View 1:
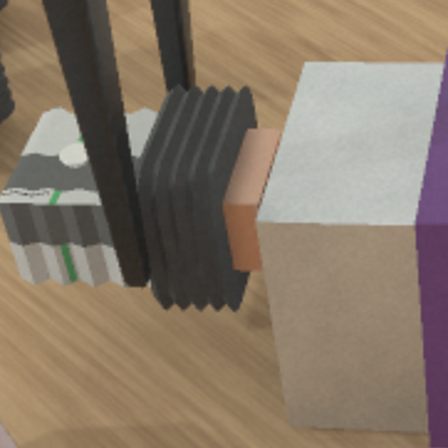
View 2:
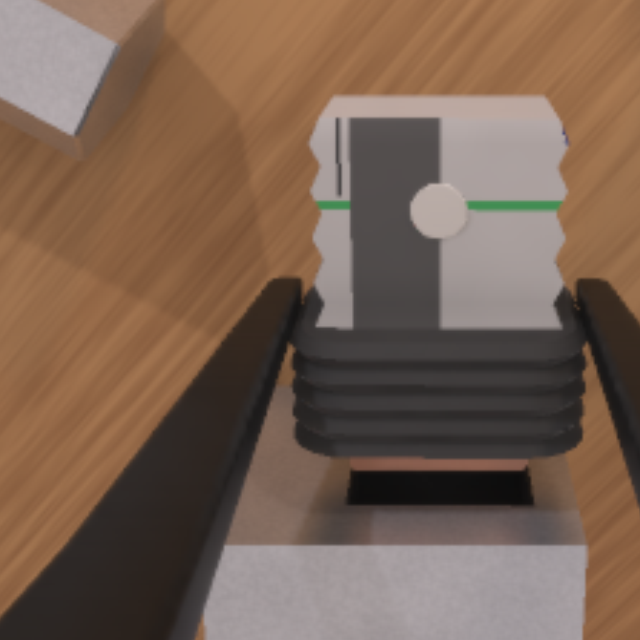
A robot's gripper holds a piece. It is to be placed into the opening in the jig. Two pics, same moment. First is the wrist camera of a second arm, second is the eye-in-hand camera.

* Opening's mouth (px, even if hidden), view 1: (298, 199)
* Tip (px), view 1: (274, 199)
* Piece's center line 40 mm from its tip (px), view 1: (62, 195)
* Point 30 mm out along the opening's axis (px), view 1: (138, 195)
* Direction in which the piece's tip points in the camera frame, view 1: [0.99, 0.04, -0.14]
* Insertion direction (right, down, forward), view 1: [0.99, 0.04, -0.14]
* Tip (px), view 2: (438, 445)
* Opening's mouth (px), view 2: (440, 474)
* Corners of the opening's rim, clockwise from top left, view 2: (357, 446), (522, 447), (531, 504), (348, 503)
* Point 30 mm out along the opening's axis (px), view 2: (441, 264)
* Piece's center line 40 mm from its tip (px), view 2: (439, 153)
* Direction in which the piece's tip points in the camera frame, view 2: [0.00, 0.96, 0.29]
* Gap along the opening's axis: 0.0044 m
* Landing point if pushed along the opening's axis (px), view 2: (438, 474)
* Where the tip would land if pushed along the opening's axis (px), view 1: (298, 199)
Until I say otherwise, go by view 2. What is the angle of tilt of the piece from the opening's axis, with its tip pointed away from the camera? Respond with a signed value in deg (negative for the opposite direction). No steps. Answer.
0
